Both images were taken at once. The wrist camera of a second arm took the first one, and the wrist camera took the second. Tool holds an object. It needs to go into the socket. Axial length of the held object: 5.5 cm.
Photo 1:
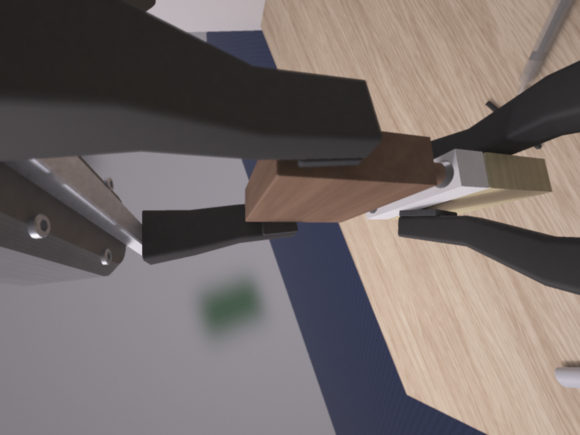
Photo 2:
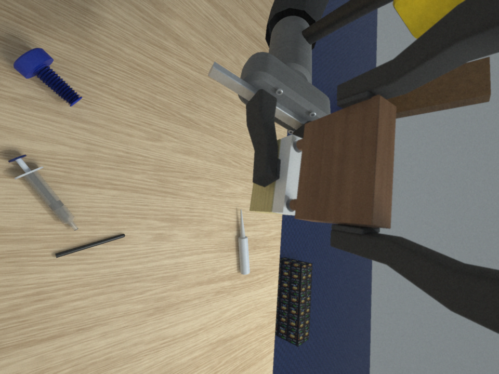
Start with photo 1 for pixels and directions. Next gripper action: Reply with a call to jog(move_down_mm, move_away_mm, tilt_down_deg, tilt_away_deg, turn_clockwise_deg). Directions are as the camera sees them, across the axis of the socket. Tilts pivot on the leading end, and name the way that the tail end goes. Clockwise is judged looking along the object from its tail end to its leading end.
jog(0.0, 0.0, 0, 0, 0)
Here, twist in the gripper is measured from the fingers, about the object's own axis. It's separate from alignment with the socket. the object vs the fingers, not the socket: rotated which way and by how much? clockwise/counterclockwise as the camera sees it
clockwise, 7°
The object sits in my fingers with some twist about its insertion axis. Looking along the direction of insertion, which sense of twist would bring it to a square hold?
Counterclockwise
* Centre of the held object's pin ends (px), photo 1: (398, 191)
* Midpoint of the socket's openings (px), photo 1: (401, 191)
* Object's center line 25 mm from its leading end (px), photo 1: (338, 188)
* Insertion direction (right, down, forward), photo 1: [0.96, 0.01, 0.29]
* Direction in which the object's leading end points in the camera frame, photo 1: [0.96, 0.01, 0.29]
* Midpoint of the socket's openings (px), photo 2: (294, 174)
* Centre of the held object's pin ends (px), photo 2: (296, 174)
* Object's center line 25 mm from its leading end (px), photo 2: (328, 169)
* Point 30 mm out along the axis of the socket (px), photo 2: (334, 168)
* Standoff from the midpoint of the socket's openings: 1.5 mm
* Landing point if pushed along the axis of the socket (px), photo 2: (294, 174)
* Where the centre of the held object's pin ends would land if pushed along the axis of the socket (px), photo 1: (401, 191)
